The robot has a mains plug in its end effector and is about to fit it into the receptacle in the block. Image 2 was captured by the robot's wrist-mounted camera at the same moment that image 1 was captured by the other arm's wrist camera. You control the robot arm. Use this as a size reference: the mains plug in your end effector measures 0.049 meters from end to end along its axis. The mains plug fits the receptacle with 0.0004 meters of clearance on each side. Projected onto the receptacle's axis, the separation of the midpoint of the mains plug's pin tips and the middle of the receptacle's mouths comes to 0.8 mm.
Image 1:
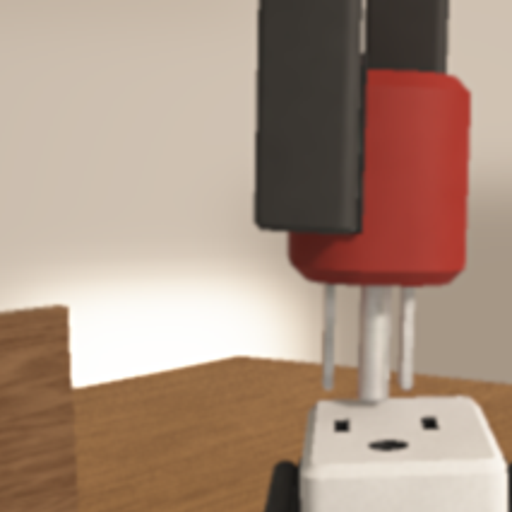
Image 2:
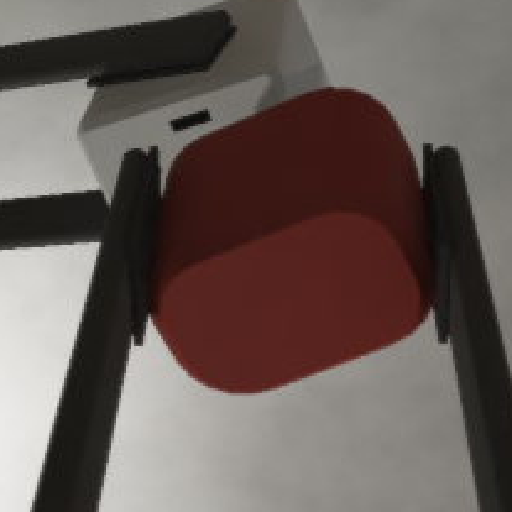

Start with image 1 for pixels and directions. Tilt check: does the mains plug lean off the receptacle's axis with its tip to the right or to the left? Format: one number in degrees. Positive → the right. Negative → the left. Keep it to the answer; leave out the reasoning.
-3

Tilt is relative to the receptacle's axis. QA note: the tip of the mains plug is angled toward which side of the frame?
Left

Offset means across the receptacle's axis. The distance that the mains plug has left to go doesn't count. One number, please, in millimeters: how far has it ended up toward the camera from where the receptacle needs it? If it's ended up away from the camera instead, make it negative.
-22.2 mm

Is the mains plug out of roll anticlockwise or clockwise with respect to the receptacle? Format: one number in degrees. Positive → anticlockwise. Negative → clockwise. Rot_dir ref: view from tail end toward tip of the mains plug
5

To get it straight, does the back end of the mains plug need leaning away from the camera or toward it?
Toward the camera

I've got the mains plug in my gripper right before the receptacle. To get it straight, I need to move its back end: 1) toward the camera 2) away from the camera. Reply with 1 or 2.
1

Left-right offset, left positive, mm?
2.6 mm
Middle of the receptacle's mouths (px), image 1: [387, 433]
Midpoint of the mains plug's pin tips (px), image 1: [369, 392]
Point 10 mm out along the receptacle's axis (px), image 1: [385, 363]
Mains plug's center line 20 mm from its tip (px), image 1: [372, 267]
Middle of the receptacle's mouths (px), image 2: [176, 161]
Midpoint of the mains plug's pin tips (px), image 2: [293, 114]
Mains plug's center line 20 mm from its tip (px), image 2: [292, 180]
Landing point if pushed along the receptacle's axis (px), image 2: [293, 112]
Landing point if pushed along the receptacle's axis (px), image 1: [369, 397]
